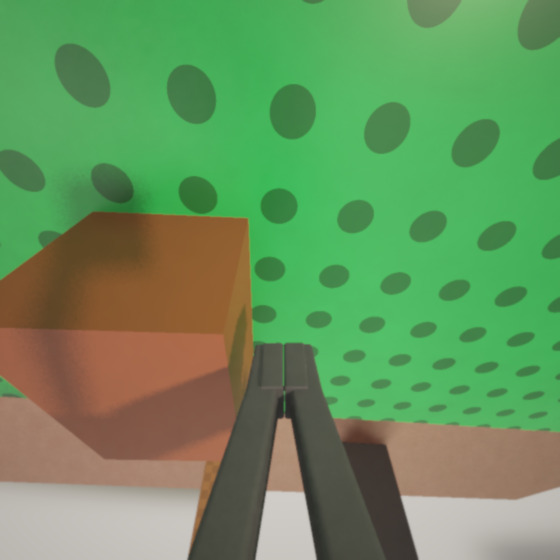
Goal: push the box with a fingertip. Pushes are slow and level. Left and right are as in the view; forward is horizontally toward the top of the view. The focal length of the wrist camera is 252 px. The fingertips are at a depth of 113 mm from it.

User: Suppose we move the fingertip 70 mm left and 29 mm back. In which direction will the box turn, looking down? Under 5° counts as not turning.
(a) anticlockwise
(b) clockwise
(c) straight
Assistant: a
